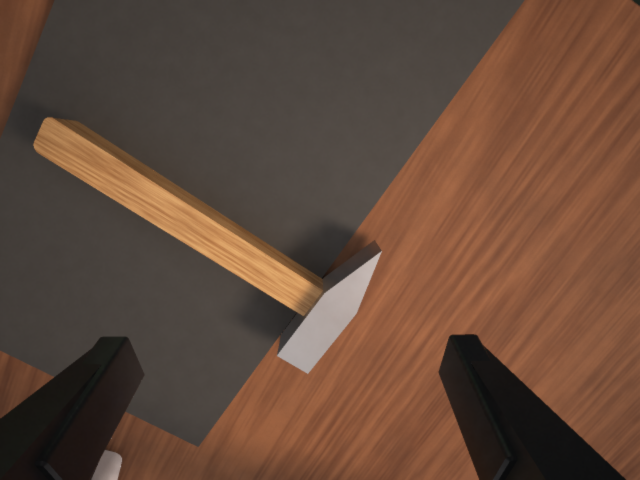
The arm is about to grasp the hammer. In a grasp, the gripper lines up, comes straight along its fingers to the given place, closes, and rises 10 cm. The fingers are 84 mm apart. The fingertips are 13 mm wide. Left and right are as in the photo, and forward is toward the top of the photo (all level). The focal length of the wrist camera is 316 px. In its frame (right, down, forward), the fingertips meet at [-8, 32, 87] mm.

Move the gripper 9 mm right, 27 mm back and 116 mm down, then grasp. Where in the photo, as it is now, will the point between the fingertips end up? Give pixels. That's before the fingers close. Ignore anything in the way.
[320, 280]

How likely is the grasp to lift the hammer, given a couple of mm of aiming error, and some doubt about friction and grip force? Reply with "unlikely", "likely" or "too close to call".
unlikely

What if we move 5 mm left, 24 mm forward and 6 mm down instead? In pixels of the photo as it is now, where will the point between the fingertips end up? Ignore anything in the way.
[273, 264]

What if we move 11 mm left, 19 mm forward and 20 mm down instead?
[260, 264]

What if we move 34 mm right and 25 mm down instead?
[393, 310]

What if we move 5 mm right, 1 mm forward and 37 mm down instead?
[312, 294]
